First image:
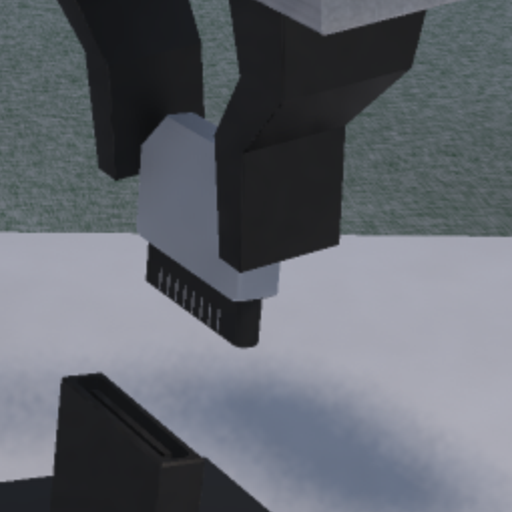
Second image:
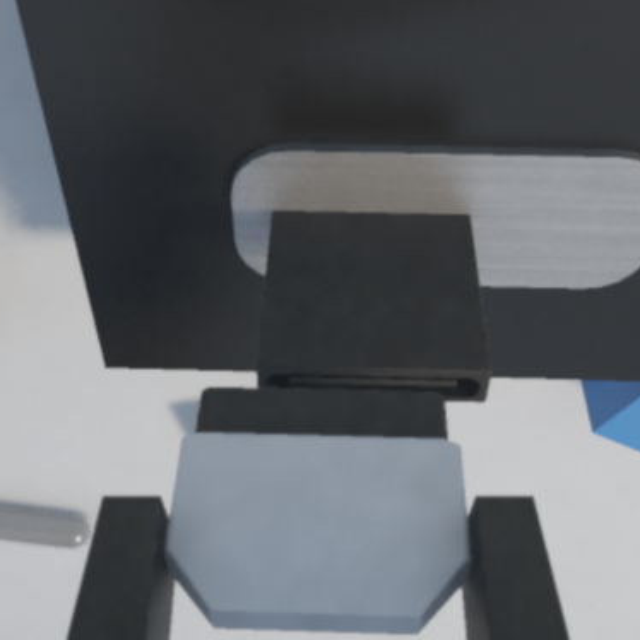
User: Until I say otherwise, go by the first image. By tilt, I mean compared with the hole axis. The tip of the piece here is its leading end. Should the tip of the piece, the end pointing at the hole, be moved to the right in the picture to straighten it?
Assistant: No

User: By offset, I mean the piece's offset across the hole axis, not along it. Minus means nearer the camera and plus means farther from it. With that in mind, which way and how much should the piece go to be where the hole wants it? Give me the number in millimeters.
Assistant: -12.7 mm

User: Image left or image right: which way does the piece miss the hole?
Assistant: Image right

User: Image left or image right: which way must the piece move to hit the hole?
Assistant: Image left
